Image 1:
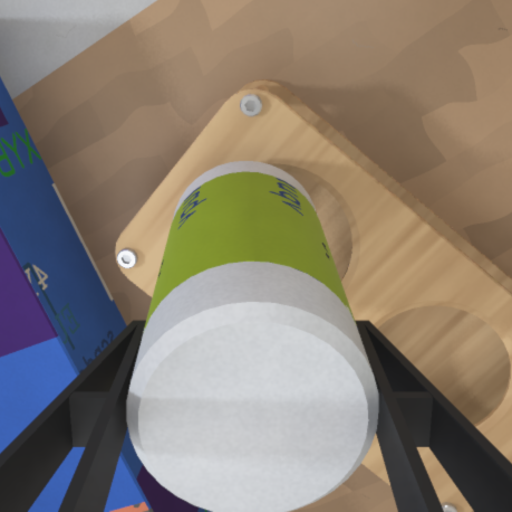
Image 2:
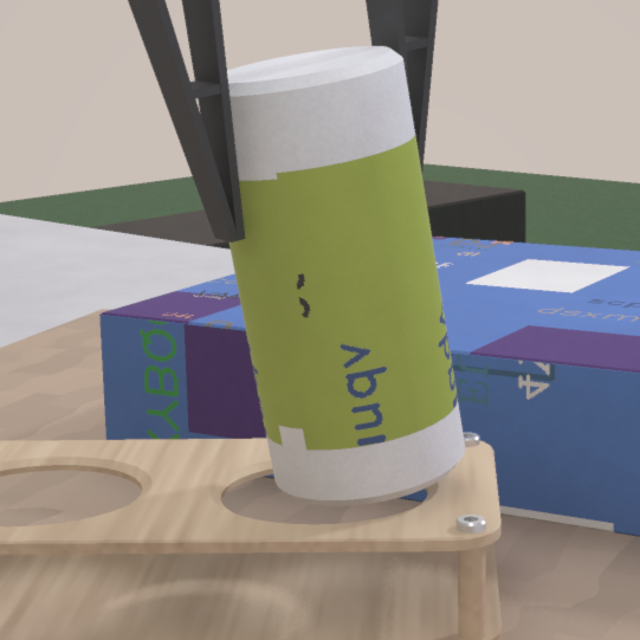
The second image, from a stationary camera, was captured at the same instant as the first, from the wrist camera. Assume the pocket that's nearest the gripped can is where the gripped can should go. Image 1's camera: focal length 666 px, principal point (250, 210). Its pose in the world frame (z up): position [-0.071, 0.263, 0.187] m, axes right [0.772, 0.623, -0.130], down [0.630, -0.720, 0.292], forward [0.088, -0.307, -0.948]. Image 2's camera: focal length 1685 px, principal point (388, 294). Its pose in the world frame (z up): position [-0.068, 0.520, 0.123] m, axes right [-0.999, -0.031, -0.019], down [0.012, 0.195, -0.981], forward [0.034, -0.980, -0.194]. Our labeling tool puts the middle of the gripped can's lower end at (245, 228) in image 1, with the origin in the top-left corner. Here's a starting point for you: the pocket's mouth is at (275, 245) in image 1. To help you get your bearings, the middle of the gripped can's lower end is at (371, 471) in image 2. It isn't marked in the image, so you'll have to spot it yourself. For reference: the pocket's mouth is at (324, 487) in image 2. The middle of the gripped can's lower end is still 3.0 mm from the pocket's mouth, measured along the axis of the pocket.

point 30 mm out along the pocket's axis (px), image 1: (262, 292)
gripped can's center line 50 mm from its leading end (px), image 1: (249, 323)
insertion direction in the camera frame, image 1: [0.13, -0.29, 0.95]
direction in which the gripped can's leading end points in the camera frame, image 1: [-0.02, -0.33, 0.94]
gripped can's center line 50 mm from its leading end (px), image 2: (327, 222)
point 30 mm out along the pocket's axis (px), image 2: (320, 336)
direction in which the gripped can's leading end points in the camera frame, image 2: [0.16, 0.95, 0.25]
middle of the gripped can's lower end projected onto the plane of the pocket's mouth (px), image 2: (371, 485)
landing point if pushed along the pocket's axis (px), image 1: (246, 225)
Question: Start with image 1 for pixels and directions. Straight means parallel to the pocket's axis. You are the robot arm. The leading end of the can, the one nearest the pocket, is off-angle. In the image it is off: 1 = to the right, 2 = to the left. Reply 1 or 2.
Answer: 2
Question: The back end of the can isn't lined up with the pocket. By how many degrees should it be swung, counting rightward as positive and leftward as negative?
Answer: -9°
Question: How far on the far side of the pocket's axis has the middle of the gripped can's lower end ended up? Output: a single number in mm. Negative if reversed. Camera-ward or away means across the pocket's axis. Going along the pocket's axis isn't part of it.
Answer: -3
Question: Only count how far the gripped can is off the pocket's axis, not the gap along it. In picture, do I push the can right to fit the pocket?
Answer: Yes
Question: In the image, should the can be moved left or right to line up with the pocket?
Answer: Right
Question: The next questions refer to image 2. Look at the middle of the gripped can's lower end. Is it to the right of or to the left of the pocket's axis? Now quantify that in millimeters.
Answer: right, 9 mm
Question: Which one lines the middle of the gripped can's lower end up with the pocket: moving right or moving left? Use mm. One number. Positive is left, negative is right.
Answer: 9
